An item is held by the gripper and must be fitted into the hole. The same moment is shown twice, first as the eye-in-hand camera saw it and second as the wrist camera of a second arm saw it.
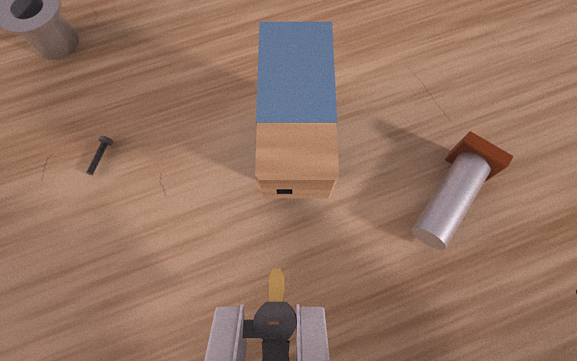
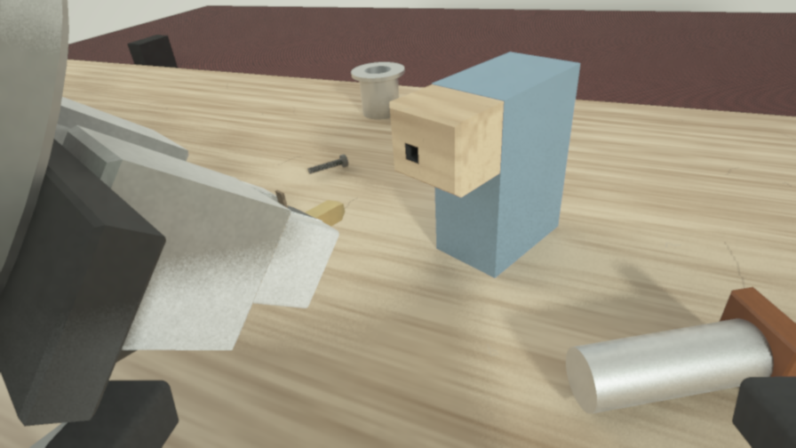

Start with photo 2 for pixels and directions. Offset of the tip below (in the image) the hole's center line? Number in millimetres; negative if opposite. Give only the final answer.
3.6
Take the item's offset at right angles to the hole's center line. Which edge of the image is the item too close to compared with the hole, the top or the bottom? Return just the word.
bottom
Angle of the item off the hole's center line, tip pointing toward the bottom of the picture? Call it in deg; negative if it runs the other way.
-1
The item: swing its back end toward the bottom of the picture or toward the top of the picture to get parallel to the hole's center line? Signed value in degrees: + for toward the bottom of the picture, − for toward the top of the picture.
-1
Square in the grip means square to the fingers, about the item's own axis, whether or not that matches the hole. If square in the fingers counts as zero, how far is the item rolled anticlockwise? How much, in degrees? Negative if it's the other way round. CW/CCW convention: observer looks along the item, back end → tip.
2
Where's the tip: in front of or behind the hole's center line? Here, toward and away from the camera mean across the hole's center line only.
Behind
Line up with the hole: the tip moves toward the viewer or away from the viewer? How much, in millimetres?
Toward, 5.2 mm
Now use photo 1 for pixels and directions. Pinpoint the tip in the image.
(276, 269)
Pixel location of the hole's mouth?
(284, 191)
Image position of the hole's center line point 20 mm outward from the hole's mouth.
(284, 259)
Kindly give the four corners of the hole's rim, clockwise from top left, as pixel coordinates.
(276, 189), (292, 189), (292, 194), (276, 194)
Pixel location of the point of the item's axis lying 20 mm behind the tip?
(276, 342)
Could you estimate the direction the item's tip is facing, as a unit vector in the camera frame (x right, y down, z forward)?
[0.00, -0.95, 0.32]
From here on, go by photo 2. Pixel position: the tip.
(341, 206)
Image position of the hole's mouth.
(411, 153)
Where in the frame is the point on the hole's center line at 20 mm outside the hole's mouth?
(351, 183)
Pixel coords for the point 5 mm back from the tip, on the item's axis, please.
(324, 215)
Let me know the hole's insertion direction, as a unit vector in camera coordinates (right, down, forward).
[0.71, -0.43, 0.56]
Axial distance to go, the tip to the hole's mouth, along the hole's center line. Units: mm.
22.1 mm
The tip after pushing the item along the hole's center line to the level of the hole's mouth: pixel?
(406, 171)
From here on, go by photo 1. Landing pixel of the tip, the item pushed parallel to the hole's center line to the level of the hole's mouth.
(277, 197)
